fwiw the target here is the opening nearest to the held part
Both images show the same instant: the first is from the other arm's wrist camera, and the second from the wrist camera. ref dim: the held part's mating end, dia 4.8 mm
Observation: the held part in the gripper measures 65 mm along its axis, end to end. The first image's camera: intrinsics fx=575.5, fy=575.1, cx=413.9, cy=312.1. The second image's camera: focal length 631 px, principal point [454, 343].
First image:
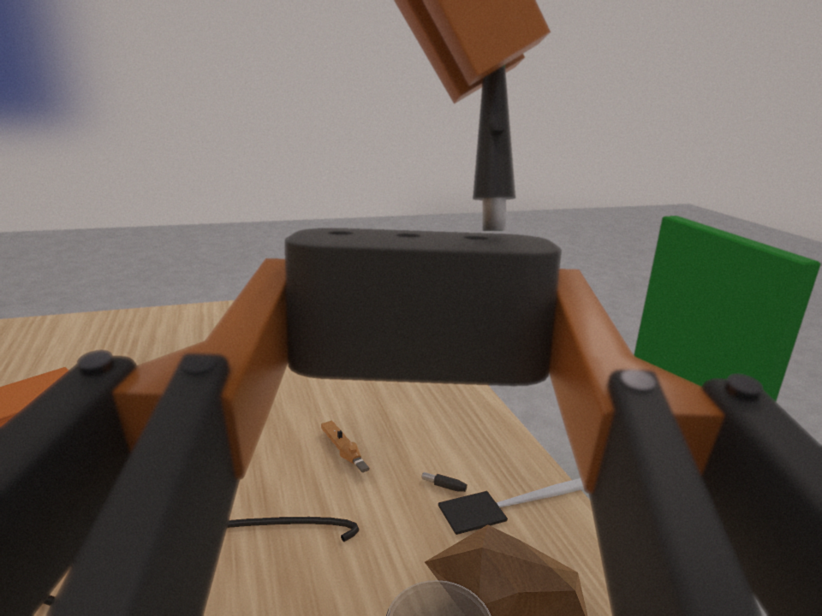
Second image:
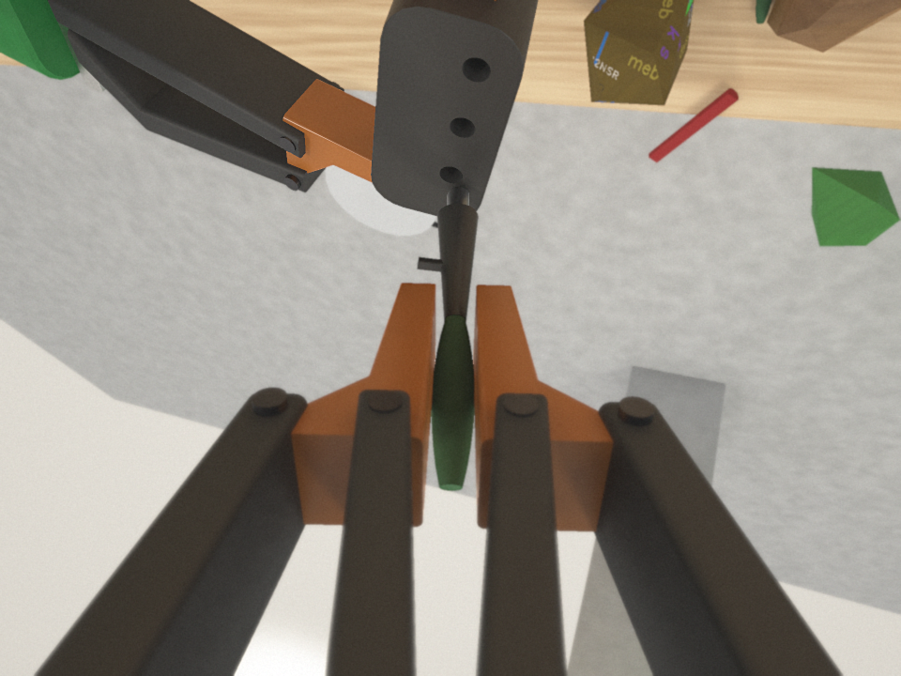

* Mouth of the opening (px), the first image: [476, 237]
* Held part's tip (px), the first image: [493, 230]
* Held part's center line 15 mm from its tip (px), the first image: [494, 157]
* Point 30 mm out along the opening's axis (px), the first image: [485, 81]
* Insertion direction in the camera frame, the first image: [-0.03, 0.96, 0.27]
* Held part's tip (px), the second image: [458, 194]
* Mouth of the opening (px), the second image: [451, 175]
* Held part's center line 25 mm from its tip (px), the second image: [456, 289]
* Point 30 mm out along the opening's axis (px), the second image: [421, 291]
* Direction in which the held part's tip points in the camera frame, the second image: [0.02, -0.88, 0.48]
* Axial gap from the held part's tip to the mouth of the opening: 1.3 mm
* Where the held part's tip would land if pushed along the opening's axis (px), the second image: [459, 189]
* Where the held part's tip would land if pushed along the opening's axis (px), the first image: [493, 236]
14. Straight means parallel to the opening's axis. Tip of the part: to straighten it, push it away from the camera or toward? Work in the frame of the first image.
Away
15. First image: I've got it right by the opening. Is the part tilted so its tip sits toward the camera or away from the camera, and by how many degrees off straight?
Tip toward the camera, 9°
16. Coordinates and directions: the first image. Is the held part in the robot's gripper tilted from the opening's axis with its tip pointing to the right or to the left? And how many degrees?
4 deg right
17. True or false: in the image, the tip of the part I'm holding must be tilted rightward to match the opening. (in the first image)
False
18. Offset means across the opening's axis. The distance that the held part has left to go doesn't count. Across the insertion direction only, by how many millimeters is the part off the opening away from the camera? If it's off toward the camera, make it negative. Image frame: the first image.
+2.9 mm
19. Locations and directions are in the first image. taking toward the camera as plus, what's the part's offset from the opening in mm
-2.9 mm
